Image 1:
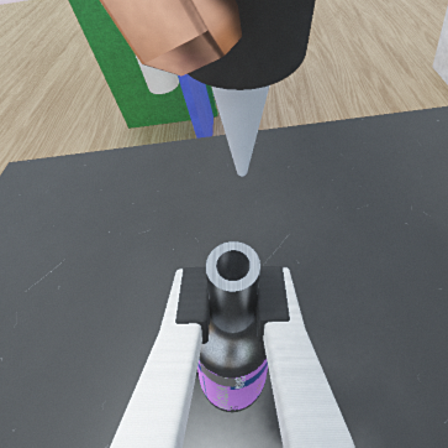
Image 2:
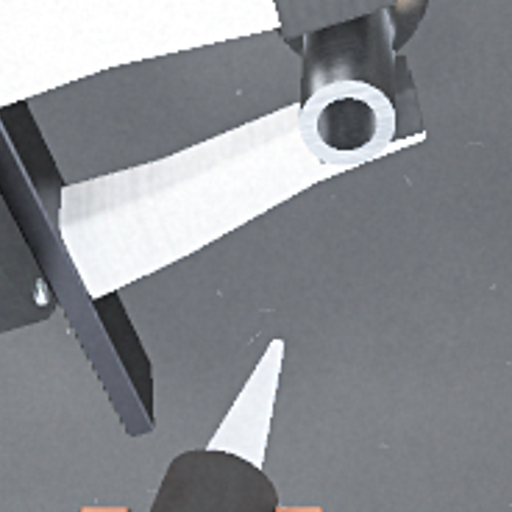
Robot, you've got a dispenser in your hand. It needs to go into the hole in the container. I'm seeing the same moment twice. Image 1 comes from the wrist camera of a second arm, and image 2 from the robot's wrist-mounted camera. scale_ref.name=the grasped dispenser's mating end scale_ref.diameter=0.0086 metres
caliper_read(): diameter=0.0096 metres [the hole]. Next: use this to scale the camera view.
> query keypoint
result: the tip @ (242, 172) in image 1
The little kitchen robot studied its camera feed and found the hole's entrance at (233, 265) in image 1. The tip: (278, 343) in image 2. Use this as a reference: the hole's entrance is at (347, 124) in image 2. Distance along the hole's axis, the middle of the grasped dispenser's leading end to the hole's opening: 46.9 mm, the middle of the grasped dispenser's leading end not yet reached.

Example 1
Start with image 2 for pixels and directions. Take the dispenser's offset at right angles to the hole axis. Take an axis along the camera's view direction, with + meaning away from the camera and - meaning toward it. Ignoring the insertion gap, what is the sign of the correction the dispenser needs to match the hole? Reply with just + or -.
-
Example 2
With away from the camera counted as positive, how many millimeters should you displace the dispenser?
-4 mm
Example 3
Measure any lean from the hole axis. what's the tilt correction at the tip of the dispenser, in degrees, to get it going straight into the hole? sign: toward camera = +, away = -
-2°
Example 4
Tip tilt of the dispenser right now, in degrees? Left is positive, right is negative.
-13°
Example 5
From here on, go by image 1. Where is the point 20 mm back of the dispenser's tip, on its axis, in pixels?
(240, 87)
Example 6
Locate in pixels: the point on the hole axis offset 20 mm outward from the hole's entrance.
(233, 221)
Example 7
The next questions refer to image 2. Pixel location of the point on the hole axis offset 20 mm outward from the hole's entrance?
(346, 201)
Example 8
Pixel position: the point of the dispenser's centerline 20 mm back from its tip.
(237, 449)
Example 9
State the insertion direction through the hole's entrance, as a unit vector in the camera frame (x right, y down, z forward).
[0.08, -0.78, 0.62]
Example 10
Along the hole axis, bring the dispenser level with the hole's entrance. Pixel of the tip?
(289, 146)
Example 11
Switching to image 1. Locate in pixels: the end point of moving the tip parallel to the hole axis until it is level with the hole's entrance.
(238, 299)
